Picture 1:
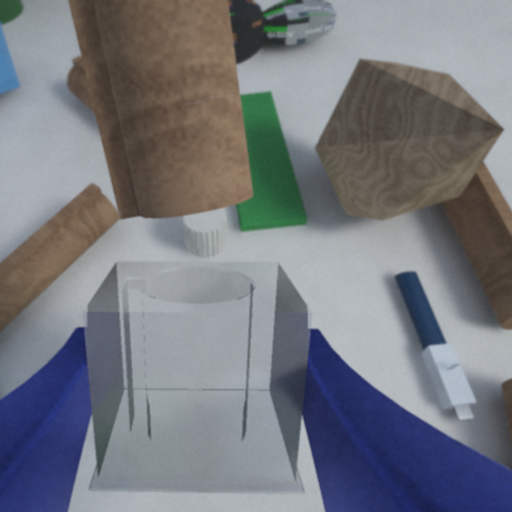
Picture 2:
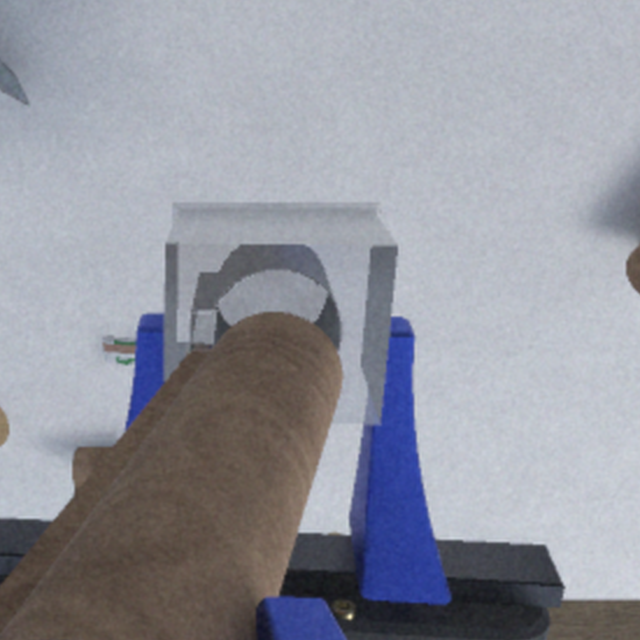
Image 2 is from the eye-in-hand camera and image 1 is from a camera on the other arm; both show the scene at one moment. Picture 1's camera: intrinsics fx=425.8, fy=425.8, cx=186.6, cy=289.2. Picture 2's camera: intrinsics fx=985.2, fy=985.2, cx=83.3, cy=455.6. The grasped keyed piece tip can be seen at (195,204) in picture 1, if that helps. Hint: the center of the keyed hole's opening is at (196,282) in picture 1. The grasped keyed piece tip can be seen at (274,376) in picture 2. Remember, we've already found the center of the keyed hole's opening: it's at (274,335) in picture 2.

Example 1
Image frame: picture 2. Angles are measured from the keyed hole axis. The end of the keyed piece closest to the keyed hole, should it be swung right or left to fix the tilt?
It should be swung left.
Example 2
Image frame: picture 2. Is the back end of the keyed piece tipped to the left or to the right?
left
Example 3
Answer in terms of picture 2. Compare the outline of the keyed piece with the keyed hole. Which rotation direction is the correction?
Counterclockwise
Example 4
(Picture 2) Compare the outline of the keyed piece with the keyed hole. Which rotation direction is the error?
Clockwise
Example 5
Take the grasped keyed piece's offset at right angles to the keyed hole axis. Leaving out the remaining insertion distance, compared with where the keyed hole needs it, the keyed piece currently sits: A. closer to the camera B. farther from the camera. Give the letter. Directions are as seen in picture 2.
B
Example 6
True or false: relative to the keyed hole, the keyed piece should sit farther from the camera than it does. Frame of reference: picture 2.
False
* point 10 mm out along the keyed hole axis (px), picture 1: (197,234)
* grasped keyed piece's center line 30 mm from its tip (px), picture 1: (164,23)
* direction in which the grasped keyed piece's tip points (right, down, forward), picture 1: [0.18, 0.93, 0.33]
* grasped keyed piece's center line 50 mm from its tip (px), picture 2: (207,508)
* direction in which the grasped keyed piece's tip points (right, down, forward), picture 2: [0.33, -0.38, 0.87]
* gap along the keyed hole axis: 16.2 mm
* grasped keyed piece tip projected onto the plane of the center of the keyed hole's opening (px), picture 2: (272,347)
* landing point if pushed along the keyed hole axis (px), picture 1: (195,286)
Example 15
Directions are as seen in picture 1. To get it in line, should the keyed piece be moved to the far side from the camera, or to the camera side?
To the far side from the camera, 2.1 mm.
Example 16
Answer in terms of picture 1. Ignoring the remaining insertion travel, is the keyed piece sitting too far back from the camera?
No.
